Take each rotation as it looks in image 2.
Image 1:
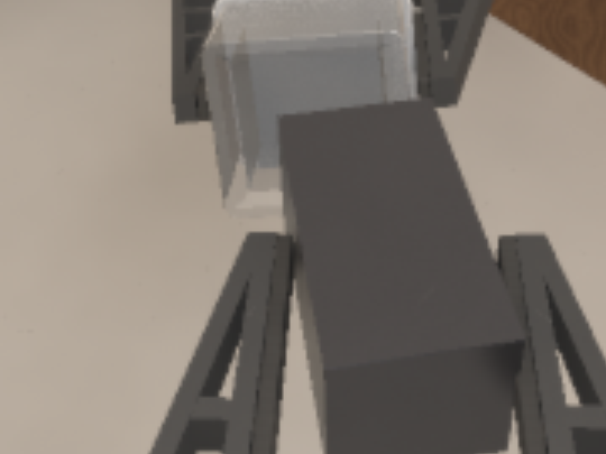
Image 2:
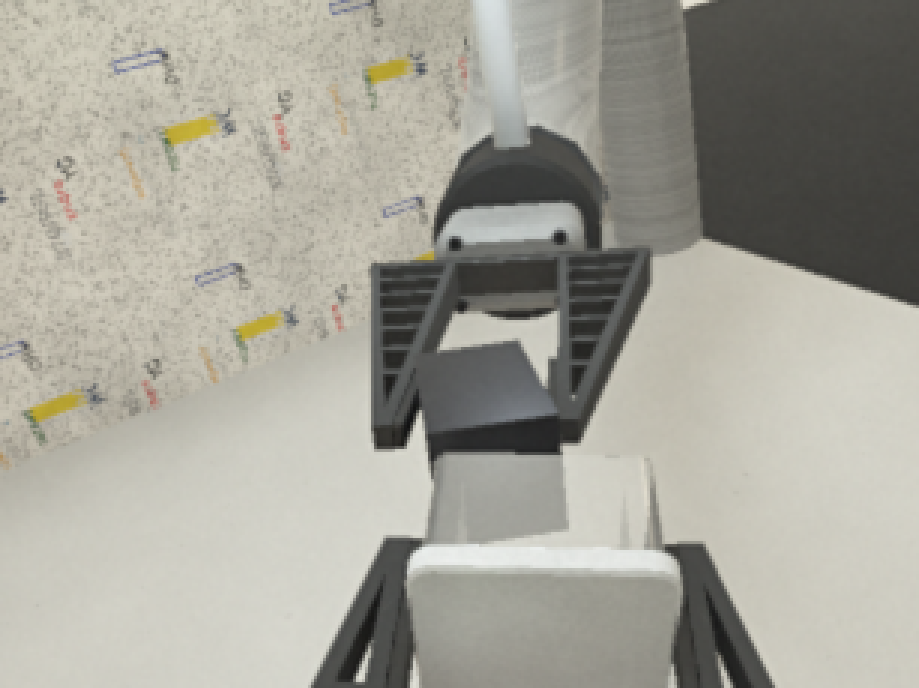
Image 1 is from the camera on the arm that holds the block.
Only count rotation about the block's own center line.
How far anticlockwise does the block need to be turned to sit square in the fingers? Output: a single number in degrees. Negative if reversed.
-1.7
